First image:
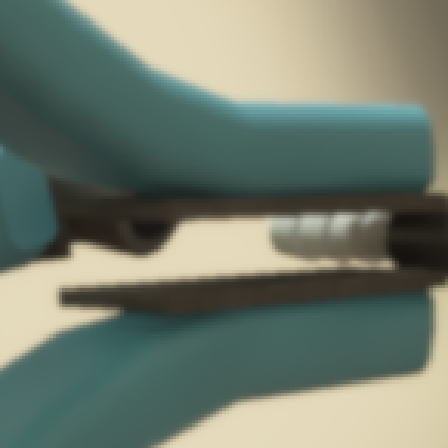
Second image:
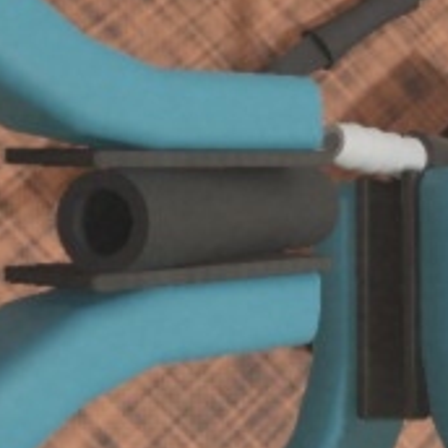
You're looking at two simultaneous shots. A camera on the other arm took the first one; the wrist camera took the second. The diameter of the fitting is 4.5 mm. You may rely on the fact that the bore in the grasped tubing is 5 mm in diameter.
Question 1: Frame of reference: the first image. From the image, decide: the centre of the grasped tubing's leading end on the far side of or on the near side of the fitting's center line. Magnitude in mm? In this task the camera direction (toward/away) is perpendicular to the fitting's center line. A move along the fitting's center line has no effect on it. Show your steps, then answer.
The first image: leading end at [152, 209], fitting at [286, 232]
The second image: leading end at [303, 205], fitting at [330, 141]
Let g be the gap along the axis, d the offset away from the first image's camera, and s the offset downward in the first image
s ≈ -1.5 mm
In the first image it looks 9.8 mm out along the axis: 0.69 g - 0.72 d - 0.01 s = 9.8
In the second image it looks 1.1 mm out along the axis: 0.63 g + 0.28 d + 0.72 s = 1.1
Solving: g = 6.7 mm, d = -7.2 mm
So: Near side, 7.2 mm
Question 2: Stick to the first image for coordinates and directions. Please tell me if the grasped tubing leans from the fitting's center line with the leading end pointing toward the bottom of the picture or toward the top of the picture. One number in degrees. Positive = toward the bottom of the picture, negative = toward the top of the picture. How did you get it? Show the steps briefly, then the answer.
Leading end at [152, 209]
10 mm back along its center line: [49, 186]
If it were straight, that would be at [65, 207]
The difference has a component of 20.2 px toward the top of the picture
At about 12.64 px/mm, that's 20.2 / 12.64 = 1.6 mm
Its back end leans asin(1.6 / 10) = 9° that way, so its leading end points toward the bottom of the picture
So: 9
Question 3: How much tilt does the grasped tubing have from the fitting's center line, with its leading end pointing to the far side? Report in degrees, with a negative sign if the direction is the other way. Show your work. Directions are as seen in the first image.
Leading end at [152, 209]
10 mm back along its center line: [49, 186]
If it were straight, that would be at [65, 207]
The difference has a component of 19.3 px to the near side
At about 11.11 px/mm, that's 19.3 / 11.11 = 1.7 mm
Its back end leans asin(1.7 / 10) = 10° that way, so its leading end points to the far side
So: 10
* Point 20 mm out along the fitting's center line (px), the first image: [112, 227]
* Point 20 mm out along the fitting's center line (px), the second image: [180, 108]
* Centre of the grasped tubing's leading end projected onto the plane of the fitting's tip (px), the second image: [348, 212]
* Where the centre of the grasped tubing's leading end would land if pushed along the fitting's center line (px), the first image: [213, 211]
